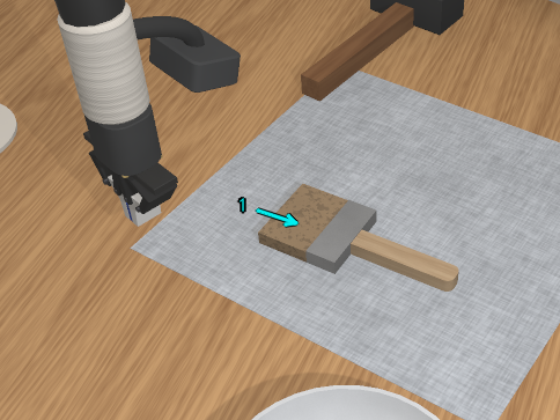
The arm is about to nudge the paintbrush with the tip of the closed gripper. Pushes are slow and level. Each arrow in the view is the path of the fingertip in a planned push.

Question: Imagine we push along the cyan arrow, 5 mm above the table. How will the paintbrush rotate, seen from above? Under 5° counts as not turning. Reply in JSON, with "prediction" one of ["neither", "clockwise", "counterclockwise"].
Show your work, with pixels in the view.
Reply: The push goes from (258, 210) to (295, 222).
In the view, it goes mostly right.
The center of mass is at (344, 237).
The push's line passes through the center of mass.
Pushing right, through the center of mass, slides it with almost no turn.
Answer: {"prediction": "neither"}
